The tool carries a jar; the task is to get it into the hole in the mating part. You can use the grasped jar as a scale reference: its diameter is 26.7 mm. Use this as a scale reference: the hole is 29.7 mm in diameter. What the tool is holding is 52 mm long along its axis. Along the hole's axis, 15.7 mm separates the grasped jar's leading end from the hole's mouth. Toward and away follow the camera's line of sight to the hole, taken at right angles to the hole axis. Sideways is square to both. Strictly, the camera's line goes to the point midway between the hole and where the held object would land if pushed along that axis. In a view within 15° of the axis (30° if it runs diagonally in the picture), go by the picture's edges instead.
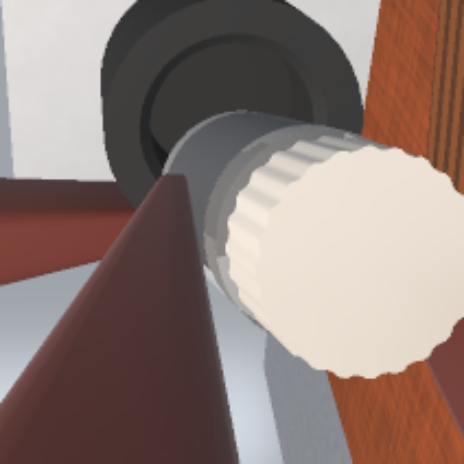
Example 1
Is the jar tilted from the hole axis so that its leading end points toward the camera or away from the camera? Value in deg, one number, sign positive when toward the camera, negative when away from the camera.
-7
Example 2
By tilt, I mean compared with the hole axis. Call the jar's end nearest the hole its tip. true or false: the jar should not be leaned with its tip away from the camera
true
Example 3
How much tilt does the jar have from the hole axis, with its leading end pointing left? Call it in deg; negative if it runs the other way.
+11
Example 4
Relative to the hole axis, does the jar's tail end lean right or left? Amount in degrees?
Right, 11°
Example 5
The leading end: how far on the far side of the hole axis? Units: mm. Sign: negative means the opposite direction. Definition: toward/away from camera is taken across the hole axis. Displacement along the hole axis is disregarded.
+4.8
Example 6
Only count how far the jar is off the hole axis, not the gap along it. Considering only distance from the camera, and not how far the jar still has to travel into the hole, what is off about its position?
It is too far from the camera
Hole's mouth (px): [233, 127]
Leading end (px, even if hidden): [236, 191]
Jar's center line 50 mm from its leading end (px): [363, 260]
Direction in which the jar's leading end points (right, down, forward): [-0.16, -0.09, 0.98]
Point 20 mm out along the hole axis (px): [253, 162]
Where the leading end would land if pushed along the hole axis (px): [223, 161]
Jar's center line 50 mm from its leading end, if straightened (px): [309, 348]
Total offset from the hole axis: 6.6 mm
